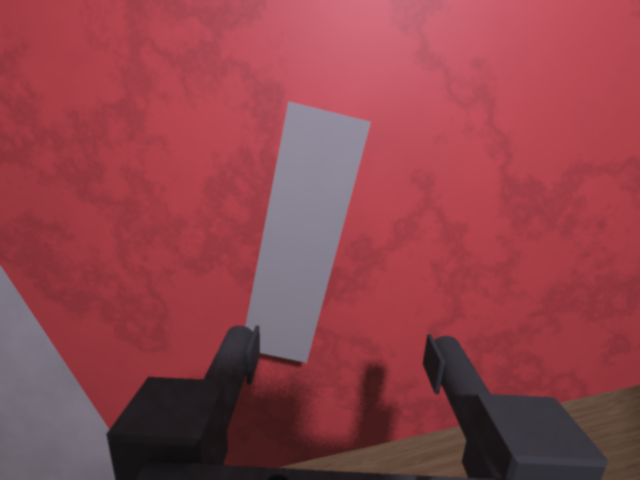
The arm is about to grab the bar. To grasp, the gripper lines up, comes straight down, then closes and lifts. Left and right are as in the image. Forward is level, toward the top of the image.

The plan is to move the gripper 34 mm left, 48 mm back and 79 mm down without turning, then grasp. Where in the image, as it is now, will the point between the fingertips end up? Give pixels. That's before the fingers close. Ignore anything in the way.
(285, 334)

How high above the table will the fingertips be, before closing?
7 mm

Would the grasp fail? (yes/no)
no

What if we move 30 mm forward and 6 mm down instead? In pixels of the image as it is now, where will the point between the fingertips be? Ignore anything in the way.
(343, 271)

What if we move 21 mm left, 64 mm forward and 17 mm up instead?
(279, 197)

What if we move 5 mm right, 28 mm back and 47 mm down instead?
(346, 337)

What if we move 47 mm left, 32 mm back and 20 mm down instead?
(243, 374)
